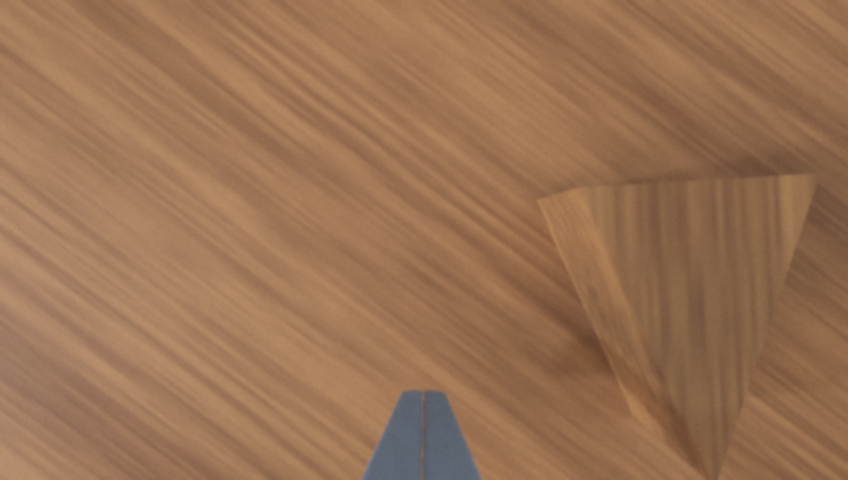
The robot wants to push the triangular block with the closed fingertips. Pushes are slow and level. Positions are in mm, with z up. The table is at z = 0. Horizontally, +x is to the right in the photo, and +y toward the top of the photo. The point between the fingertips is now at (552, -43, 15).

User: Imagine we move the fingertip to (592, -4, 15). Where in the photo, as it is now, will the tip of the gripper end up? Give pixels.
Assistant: (641, 193)

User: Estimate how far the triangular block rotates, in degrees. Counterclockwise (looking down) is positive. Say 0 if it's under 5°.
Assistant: -38
